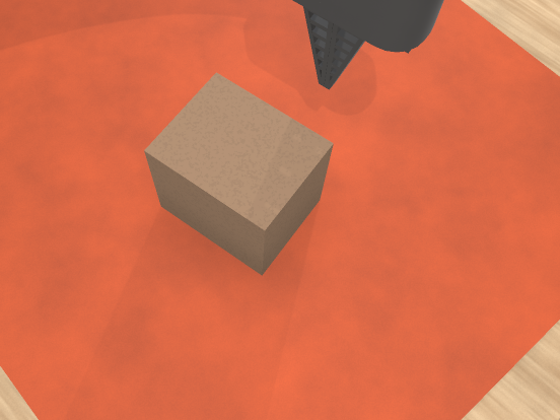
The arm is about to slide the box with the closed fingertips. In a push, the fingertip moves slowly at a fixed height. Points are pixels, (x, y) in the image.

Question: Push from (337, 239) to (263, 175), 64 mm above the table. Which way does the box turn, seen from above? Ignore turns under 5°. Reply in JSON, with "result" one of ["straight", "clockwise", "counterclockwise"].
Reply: {"result": "straight"}
